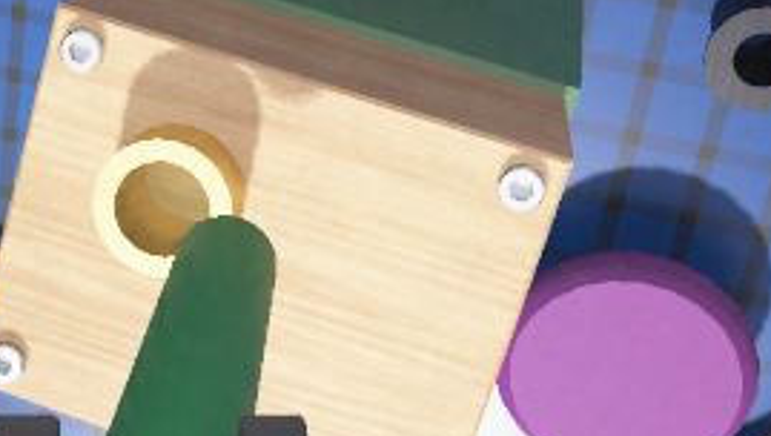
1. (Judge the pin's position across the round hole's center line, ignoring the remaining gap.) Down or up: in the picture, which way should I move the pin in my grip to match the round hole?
up
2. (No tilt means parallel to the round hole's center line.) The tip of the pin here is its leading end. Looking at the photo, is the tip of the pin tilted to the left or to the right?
To the left.
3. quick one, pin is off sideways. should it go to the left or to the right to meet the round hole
to the left
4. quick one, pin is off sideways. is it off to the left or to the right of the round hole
to the right
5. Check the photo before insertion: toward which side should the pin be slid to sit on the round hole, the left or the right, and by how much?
The left, 11.2 mm
